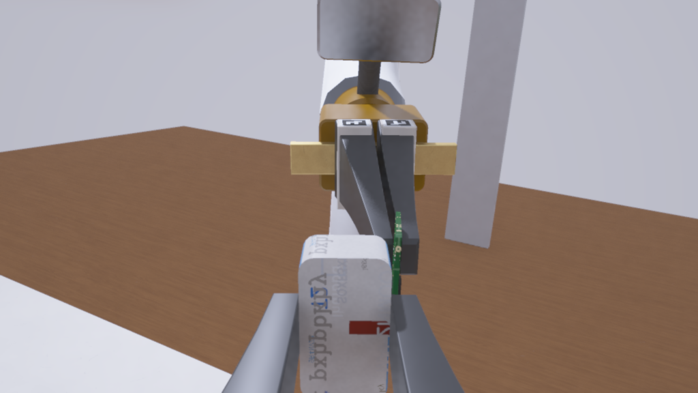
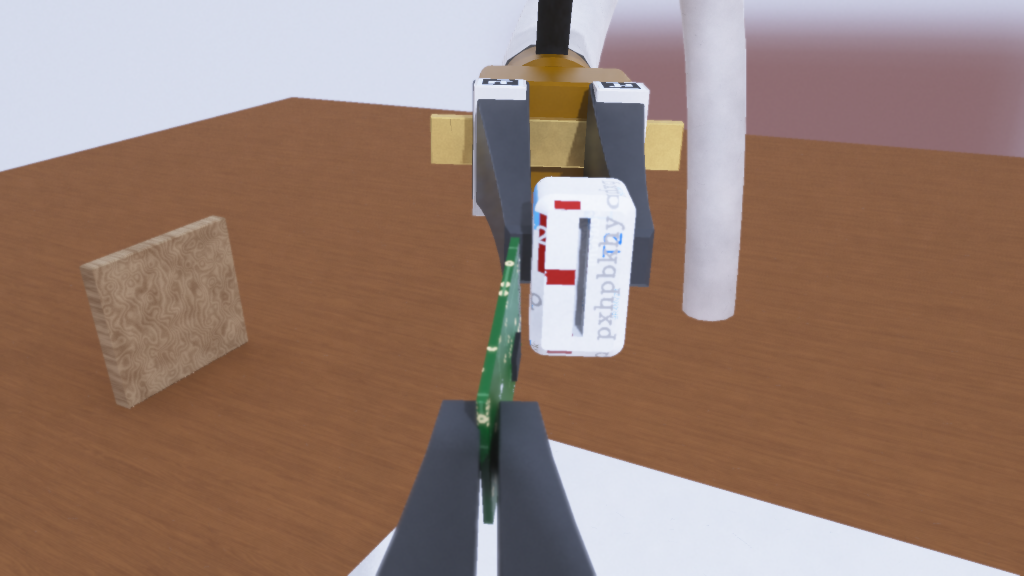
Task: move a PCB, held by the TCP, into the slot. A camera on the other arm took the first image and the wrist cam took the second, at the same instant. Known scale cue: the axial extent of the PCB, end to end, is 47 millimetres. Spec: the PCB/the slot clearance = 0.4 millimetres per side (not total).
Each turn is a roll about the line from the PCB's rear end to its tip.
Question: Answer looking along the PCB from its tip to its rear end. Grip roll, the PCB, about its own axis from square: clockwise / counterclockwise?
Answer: clockwise
